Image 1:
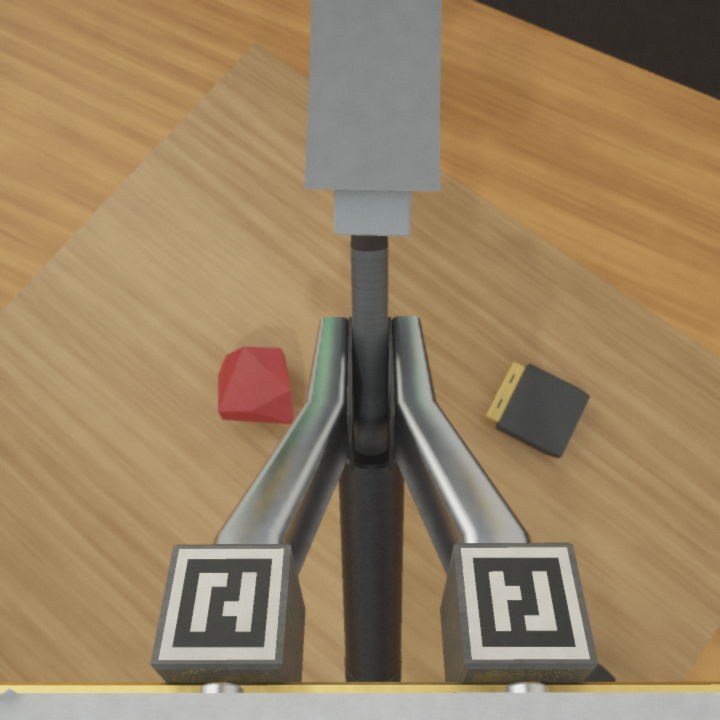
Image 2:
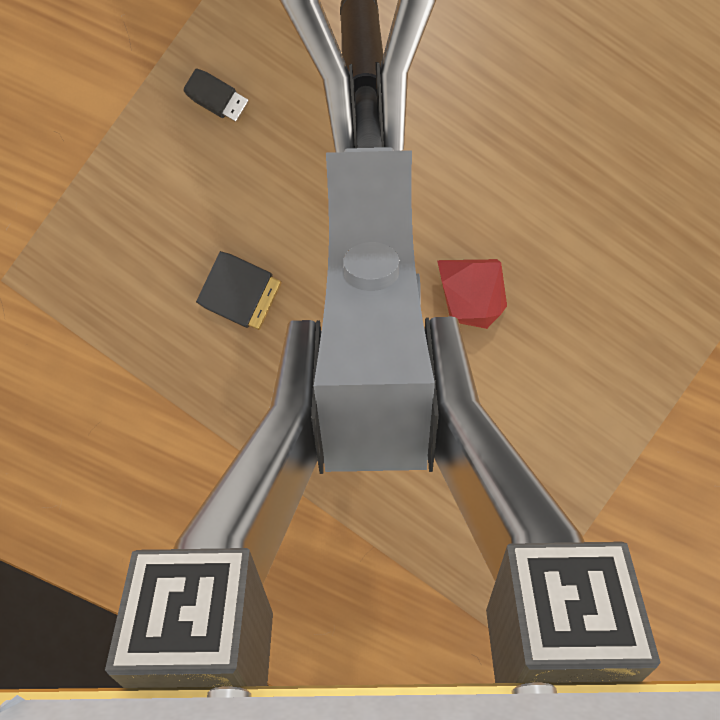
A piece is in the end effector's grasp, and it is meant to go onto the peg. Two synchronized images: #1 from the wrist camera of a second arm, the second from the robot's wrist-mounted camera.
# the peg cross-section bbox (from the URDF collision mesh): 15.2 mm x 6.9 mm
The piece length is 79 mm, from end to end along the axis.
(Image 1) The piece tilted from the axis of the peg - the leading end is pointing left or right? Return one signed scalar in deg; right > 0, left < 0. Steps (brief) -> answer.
Leading end at (373, 221)
30 mm back along its center line: (377, 31)
If it were straight, that would be at (372, 31)
The difference has a component of 5.3 px right
At about 6.38 px/mm, that's 5.3 / 6.38 = 0.8 mm
Its rear end leans asin(0.8 / 30) = 2° that way, so its leading end points left
So: -2
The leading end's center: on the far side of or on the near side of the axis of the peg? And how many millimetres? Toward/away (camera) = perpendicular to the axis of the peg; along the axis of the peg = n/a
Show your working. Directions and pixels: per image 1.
Image 1: leading end at (373, 221), peg at (369, 238)
Image 2: leading end at (369, 182), peg at (372, 186)
Let g be the gap along the axis, d the offset away from image 1's camera, and s the offset to the right in image 1
s ≈ 0.7 mm
In image 1 it looks 3.1 mm out along the axis: 0.96 g + 0.29 d = 3.1
In image 2 it looks -1.1 mm out along the axis: 0.55 g + 0.84 d - 0.02 s = -1.1
Solving: g = 4.5 mm, d = -4.2 mm
So: Near side, 4.2 mm
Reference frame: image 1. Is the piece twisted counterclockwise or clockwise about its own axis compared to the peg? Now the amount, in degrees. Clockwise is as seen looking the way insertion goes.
Clockwise, 2 degrees
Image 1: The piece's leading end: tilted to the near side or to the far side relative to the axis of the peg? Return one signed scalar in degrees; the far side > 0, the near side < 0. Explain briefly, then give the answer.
If it were straight, the piece would be seen about 74° from end-on
It's seen about 77° from end-on
Its rear end leans 77 - 74 = 3° to the far side, so its leading end points to the near side
So: -3
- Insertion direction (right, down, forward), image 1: [0.02, 0.89, 0.46]
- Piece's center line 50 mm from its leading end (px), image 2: (372, 319)
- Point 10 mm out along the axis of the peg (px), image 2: (373, 207)
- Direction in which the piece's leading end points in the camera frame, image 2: [0.00, -0.76, 0.64]
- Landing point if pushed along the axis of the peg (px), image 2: (368, 172)
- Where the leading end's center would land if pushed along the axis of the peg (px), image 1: (373, 245)
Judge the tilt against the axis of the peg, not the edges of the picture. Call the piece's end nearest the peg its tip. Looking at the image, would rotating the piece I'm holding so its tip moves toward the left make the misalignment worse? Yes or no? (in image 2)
No
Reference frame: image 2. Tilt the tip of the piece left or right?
Left
